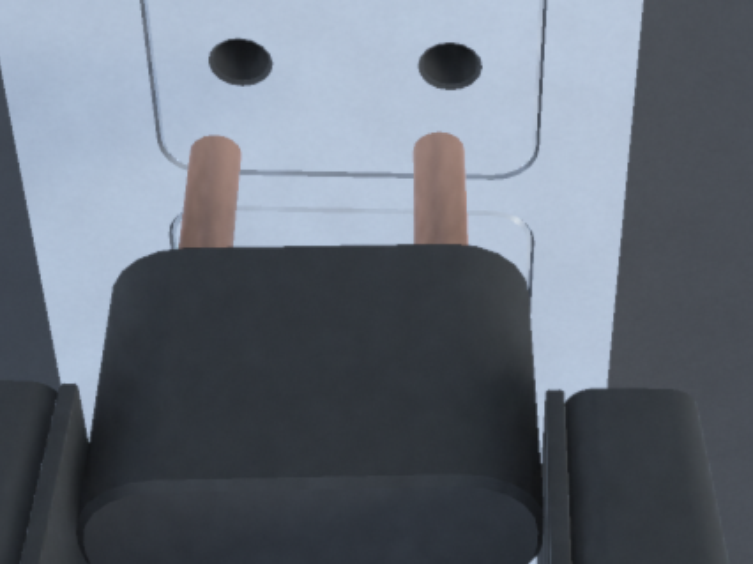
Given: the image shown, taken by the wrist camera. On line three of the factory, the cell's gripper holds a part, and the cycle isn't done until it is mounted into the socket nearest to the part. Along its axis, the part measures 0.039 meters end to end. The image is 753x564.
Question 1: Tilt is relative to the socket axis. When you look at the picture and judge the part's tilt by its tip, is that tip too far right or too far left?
The tip is too far left.
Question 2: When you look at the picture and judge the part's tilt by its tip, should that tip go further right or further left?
The tip should go further right.
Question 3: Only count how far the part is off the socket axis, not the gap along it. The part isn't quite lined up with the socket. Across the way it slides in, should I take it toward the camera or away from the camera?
away
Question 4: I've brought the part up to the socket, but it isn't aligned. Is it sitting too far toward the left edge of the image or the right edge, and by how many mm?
The left edge, 0.8 mm
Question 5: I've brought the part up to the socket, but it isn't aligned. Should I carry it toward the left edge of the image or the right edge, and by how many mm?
The right edge, 0.8 mm
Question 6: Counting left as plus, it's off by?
0.8 mm
